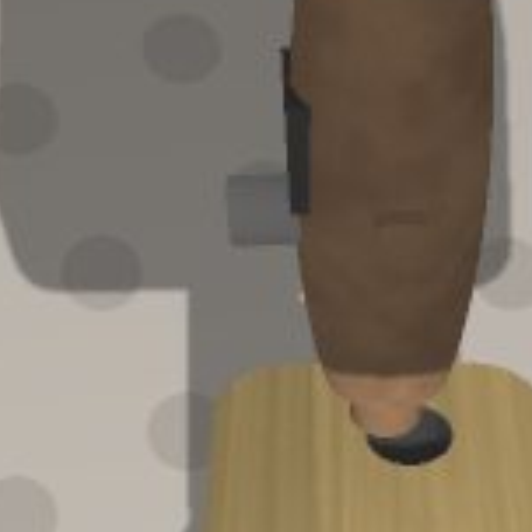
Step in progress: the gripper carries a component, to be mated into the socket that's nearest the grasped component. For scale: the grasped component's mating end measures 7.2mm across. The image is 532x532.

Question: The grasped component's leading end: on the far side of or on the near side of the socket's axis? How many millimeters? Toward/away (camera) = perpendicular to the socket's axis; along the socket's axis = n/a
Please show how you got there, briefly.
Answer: Tip at (385, 413), socket at (409, 434)
Gap along the axis ≈ 1.0 mm
Pushed straight in, it lands at (385, 420)
Its miss has a component of 12.9 px to the far side
Scale that way ≈ 7.03 px/mm
Offset = 12.9 / 7.03 = 1.8 mm
Answer: Far side, 1.8 mm

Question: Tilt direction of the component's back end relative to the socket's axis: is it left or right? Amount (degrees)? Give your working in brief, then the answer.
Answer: Tip at (385, 413)
30 mm back along its center line: (390, 132)
If it were straight, that would be at (390, 132)
The difference has a component of 0.0 px left
At about 12.63 px/mm, that's 0.0 / 12.63 = 0.0 mm
Its back end leans asin(0.0 / 30) = 0° that way
Answer: 0 degrees

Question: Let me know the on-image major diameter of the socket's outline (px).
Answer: 83 px

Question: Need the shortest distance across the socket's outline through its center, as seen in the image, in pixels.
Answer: 58 px

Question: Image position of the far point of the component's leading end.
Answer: (386, 388)

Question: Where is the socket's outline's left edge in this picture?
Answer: (367, 433)

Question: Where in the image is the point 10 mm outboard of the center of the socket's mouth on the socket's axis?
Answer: (412, 355)

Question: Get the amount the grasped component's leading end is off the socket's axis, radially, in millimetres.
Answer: 3.0 mm
